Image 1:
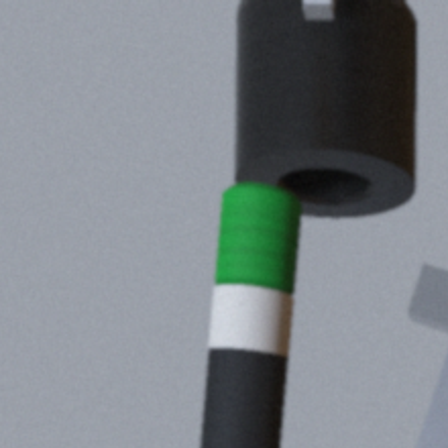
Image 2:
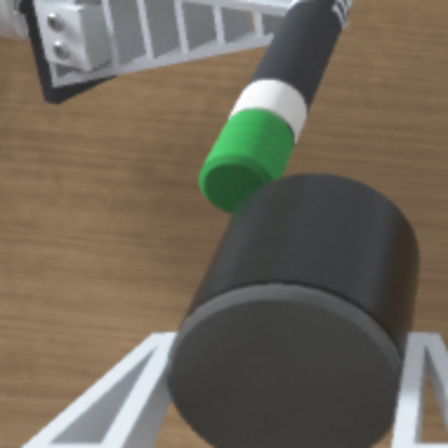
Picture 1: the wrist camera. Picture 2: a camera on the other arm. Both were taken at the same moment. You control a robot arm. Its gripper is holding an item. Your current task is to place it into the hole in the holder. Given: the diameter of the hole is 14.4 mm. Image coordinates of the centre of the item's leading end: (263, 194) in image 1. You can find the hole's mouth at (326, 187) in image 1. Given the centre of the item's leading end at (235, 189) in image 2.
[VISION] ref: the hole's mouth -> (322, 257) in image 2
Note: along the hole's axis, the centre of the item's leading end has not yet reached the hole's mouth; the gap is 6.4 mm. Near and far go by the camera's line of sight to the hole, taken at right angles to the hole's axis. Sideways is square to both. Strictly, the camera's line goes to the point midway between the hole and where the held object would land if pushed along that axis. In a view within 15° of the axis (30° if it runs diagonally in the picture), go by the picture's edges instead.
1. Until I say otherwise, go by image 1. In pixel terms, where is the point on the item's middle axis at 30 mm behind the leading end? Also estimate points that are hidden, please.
(245, 397)
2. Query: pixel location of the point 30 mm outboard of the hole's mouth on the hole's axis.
(323, 369)
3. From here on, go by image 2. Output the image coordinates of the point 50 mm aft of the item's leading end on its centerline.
(306, 39)
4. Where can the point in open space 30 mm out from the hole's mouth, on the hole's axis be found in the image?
(350, 157)
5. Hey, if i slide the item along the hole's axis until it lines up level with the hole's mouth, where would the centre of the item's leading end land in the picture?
(223, 212)
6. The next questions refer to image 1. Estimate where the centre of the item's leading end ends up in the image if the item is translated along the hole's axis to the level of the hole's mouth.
(263, 151)
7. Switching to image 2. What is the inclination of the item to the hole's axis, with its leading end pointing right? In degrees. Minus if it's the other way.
0
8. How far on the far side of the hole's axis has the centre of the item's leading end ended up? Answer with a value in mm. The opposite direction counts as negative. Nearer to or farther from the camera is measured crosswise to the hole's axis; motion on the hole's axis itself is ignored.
-2.1
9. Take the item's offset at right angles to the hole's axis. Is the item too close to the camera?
Yes.
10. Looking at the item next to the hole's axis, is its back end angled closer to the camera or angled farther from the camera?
Closer
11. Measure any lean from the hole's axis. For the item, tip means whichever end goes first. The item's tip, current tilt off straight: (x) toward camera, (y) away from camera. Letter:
y
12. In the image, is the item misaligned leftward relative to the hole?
Yes
